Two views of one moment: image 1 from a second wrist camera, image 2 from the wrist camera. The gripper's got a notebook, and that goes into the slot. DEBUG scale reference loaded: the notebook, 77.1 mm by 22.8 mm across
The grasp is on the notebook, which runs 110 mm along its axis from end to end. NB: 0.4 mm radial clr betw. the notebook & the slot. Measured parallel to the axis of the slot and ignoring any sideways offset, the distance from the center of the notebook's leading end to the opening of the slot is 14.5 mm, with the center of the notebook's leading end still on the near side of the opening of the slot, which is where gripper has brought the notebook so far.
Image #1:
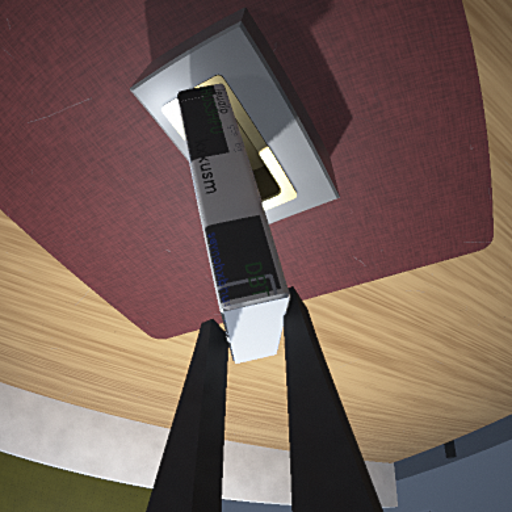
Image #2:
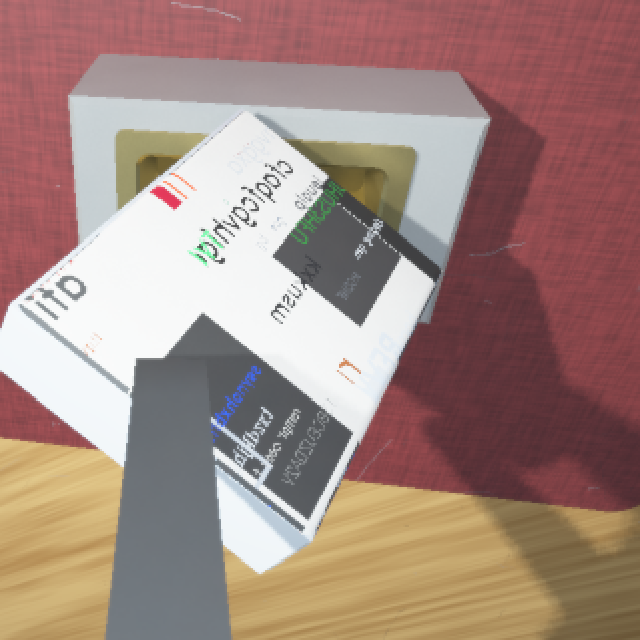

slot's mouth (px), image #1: (233, 153)
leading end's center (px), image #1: (207, 141)
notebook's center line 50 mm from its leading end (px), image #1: (225, 215)
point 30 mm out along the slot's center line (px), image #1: (230, 182)
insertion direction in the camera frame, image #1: [0.02, -0.81, 0.58]
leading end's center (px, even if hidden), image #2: (324, 215)
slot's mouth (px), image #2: (258, 200)
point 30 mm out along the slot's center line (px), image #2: (255, 242)
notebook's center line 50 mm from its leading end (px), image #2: (258, 300)
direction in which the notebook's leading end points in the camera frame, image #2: [0.48, -0.63, 0.61]
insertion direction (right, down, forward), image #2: [0.12, -0.65, 0.75]
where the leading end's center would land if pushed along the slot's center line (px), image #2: (322, 196)
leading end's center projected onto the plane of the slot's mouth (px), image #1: (210, 129)
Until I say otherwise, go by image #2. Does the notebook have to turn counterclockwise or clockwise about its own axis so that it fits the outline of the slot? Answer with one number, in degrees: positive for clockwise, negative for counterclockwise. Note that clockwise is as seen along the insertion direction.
-27
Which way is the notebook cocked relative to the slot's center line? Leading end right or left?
right
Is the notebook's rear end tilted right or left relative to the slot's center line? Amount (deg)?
left, 22°
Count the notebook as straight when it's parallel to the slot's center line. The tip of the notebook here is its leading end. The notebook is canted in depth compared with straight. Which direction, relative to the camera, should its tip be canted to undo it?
Away from the camera
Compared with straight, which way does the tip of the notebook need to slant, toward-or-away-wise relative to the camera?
Away from the camera
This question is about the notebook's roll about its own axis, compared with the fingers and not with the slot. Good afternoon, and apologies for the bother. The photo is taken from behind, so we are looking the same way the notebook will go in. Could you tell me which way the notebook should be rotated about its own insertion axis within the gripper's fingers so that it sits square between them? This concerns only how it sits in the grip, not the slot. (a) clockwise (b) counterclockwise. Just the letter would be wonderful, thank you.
b
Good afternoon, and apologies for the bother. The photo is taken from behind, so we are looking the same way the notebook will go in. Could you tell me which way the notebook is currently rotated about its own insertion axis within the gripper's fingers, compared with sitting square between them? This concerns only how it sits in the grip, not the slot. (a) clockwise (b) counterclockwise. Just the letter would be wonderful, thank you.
a
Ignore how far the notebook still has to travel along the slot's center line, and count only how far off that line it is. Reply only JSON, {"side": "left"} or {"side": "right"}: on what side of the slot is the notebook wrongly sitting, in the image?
{"side": "right"}
